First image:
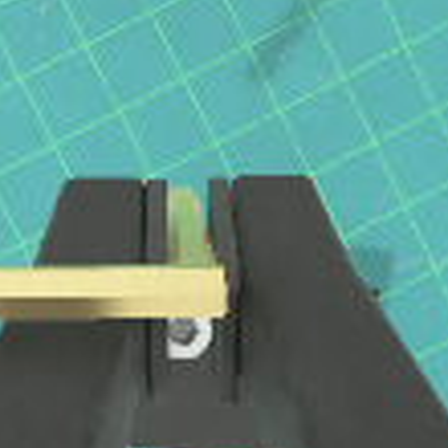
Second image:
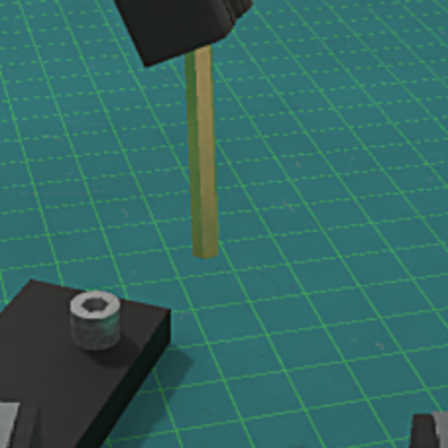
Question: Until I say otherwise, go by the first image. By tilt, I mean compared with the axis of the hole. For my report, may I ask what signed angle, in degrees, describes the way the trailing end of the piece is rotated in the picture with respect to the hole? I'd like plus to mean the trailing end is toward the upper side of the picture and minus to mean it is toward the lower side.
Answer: -4.6°
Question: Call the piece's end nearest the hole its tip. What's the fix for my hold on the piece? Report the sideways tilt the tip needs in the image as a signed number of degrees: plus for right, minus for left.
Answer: -8.7°
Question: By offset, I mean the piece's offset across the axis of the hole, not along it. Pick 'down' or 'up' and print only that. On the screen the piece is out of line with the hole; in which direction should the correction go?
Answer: down
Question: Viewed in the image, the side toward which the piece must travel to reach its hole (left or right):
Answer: Right
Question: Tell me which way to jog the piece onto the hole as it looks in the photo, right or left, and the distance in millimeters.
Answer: Right, 2.3 millimeters
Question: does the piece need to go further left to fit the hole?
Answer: no
